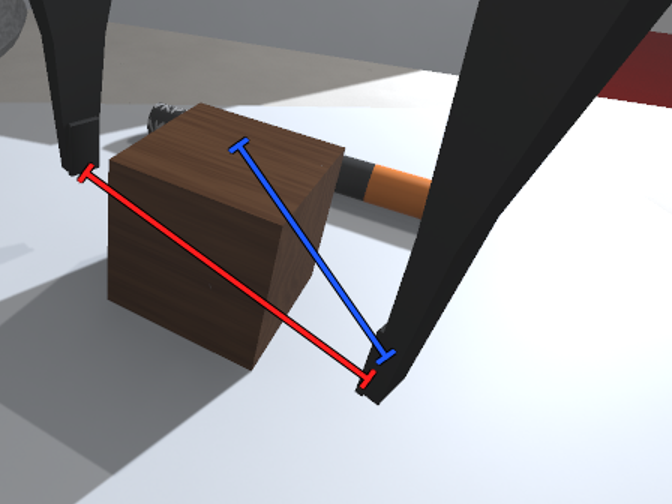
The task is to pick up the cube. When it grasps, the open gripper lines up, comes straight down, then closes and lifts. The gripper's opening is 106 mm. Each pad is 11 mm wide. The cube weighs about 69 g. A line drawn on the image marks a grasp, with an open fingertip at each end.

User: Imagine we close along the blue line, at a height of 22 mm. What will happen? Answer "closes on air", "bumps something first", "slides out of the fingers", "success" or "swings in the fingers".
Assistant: slides out of the fingers
